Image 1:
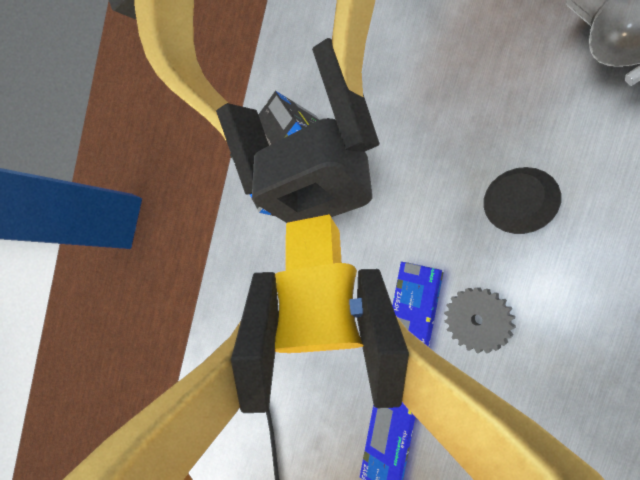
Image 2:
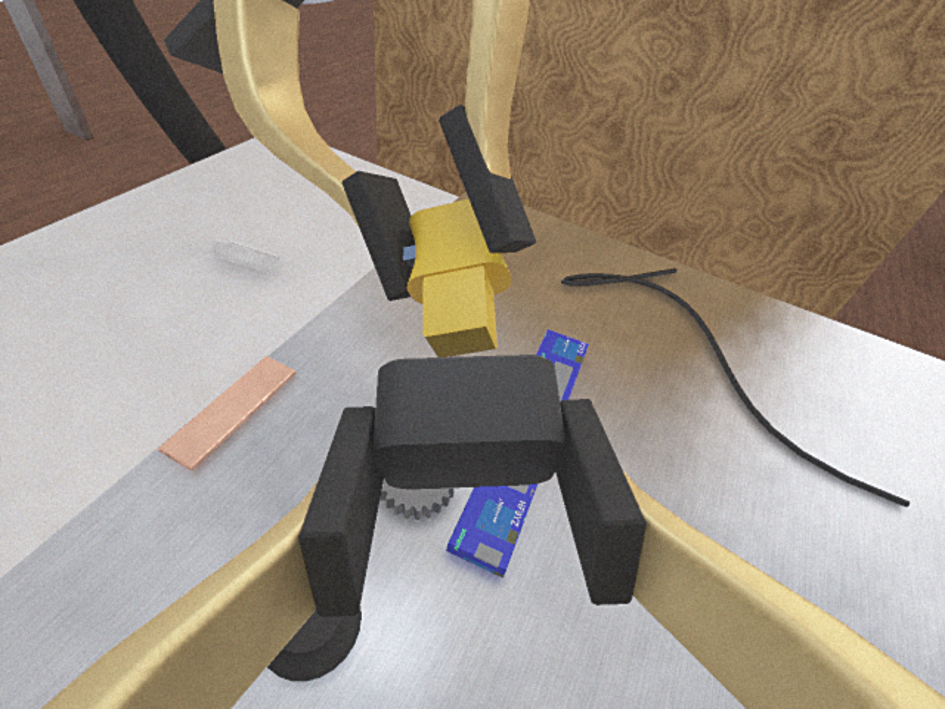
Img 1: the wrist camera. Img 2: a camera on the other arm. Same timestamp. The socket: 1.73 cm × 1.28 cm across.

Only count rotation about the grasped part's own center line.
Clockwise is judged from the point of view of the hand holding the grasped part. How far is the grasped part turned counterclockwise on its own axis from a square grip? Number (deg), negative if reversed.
19

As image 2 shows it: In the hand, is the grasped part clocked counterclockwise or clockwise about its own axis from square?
Clockwise

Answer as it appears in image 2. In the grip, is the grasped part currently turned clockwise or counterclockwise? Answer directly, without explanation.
Clockwise

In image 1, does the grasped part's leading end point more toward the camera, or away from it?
Away
